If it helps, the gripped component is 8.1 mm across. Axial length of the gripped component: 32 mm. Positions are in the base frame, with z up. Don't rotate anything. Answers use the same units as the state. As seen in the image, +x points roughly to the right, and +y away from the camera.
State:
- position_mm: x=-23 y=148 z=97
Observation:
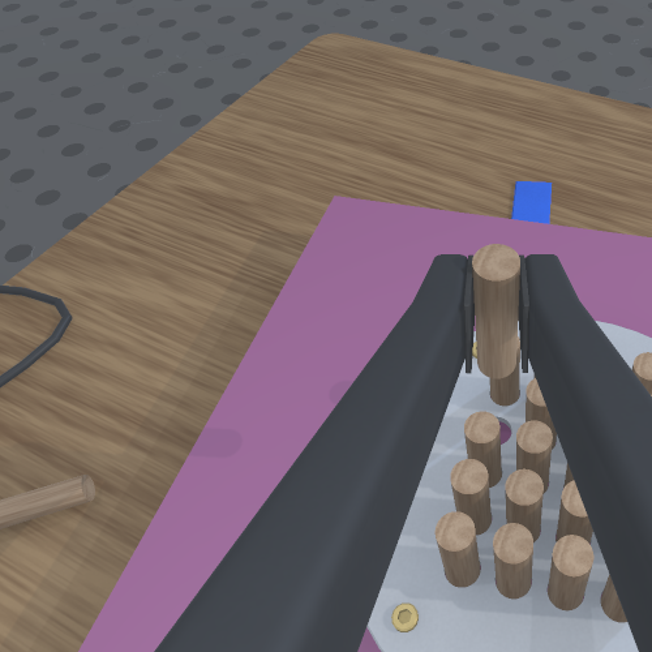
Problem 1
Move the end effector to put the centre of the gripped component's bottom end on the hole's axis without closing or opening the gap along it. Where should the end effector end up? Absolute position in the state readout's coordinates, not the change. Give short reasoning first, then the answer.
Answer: Now at x=-23 y=148 z=97
Move by x=-1 y=7 z=0
x: -23 - 1 = -24
y: 148 + 7 = 155
z: 97 + 0 = 97
So: x=-24 y=155 z=97
